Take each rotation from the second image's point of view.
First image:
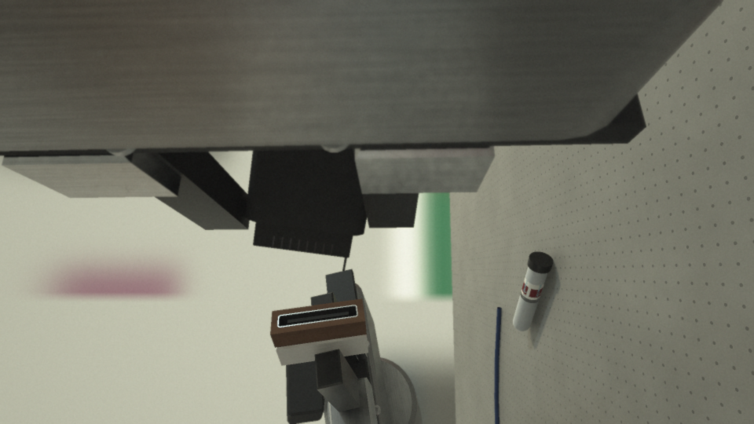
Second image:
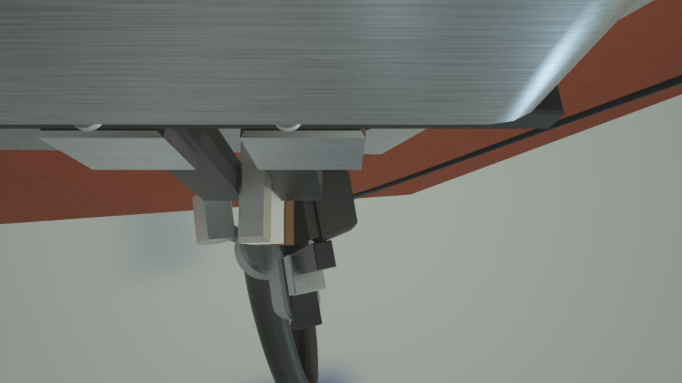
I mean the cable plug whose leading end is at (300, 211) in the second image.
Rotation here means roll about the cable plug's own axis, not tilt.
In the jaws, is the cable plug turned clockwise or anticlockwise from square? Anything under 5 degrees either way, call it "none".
Clockwise
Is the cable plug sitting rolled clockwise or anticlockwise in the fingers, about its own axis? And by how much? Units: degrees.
10 degrees clockwise
